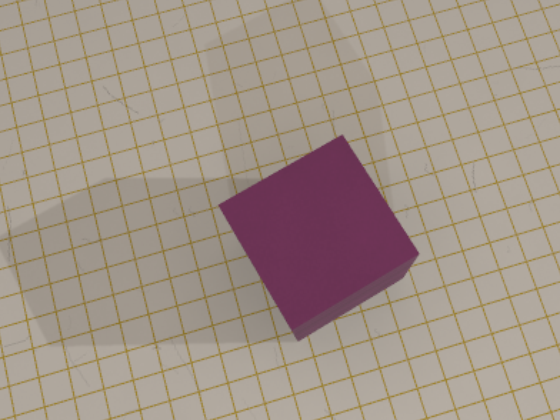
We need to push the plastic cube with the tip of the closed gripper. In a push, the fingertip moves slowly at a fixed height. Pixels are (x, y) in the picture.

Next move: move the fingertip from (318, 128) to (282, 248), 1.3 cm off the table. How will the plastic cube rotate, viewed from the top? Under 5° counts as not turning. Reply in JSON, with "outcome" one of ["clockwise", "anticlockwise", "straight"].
{"outcome": "anticlockwise"}
